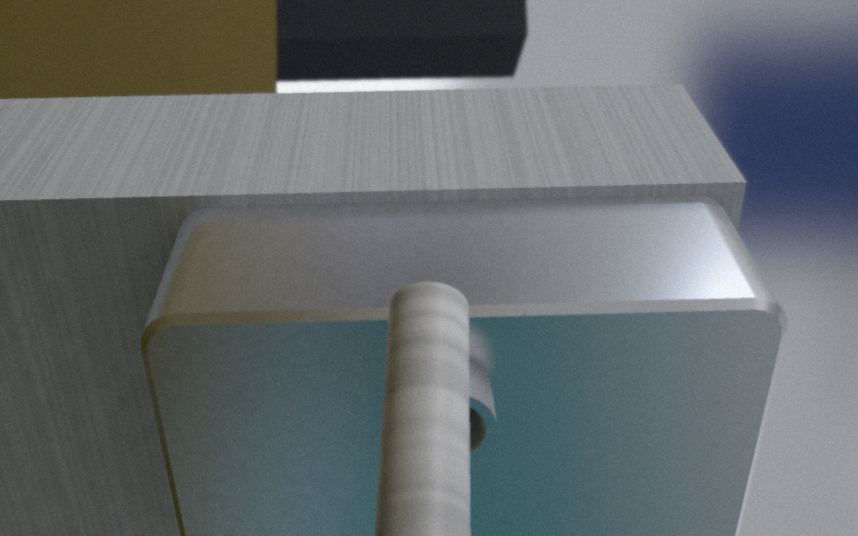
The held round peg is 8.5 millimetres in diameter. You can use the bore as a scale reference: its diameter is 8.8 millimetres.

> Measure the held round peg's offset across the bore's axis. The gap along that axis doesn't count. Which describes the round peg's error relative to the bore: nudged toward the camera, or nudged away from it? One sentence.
It's nudged toward the camera.

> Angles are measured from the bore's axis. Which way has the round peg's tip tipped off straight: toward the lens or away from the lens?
Toward the lens, by 15°.

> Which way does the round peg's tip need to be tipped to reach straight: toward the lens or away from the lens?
Away from the lens, by 15°.

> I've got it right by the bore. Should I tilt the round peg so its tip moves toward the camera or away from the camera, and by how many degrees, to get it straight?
Tip away from the camera, 15°

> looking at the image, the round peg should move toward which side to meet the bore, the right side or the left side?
the right side

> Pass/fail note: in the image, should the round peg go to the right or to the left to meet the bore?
To the right

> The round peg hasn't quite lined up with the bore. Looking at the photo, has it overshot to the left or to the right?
It has overshot to the left.

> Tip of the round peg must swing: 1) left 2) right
1
